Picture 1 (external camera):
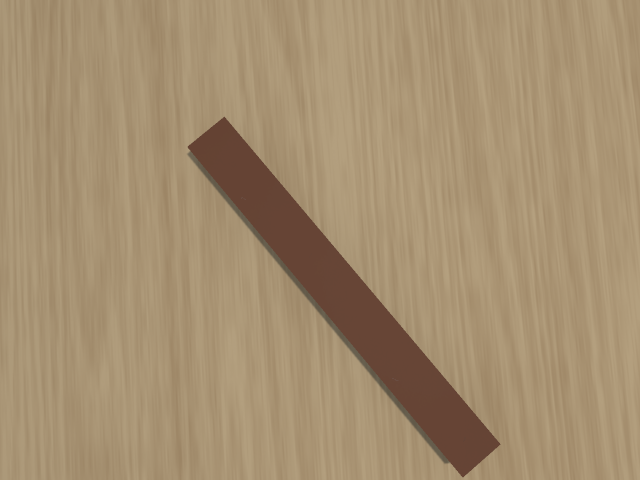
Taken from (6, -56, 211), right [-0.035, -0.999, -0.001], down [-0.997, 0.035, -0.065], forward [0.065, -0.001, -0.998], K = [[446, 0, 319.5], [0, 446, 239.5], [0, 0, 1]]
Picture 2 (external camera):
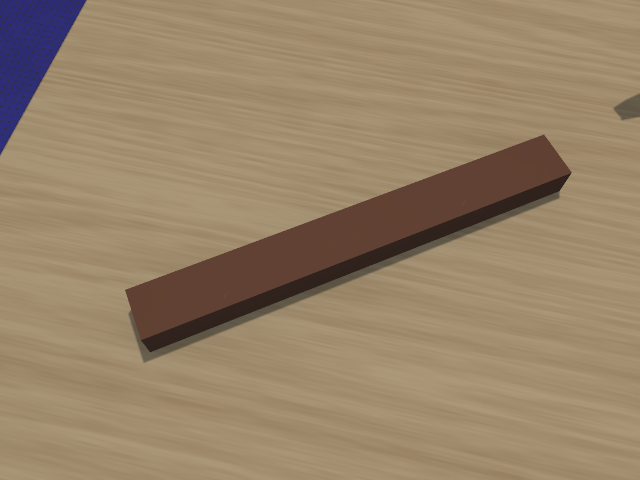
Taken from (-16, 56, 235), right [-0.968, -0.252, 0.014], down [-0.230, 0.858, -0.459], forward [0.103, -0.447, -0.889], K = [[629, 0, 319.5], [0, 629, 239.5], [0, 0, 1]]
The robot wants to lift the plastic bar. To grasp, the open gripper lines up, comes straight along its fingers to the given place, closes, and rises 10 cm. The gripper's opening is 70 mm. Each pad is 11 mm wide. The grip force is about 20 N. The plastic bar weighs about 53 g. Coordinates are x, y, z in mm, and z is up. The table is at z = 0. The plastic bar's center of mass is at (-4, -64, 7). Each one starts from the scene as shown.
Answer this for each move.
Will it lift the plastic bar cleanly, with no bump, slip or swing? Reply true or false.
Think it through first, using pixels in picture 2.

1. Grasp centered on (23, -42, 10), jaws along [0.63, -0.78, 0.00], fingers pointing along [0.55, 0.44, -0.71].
Open fingertips: (246, 195) and (314, 343)
Their height above the table: 10 mm
Way in: clear.
The fingers overlap it by 13 mm from their tips.
Width at the pads: 21 mm
Once gripped, the pads press on it head-on.
Weight: about 53 g
Center of mass: (359, 236)
The pads can hold that.
Answer: true

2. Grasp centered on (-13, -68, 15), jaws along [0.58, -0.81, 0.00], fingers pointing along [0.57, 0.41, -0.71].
Open fingertips: (349, 156) and (419, 300)
Their height above the table: 15 mm
Way in: clear.
The fingers overlap it by 6 mm from their tips.
Width at the pads: 21 mm
Once gripped, the pads press on it head-on.
Weight: about 53 g
Center of mass: (359, 236)
The pads can hold that.
Answer: true

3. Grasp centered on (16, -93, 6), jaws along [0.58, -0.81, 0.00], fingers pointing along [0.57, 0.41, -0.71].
Open fingertips: (300, 111) and (359, 238)
Their height above the table: 6 mm
Way in: a finger hits the plastic bar at (396, 218).
Answer: false
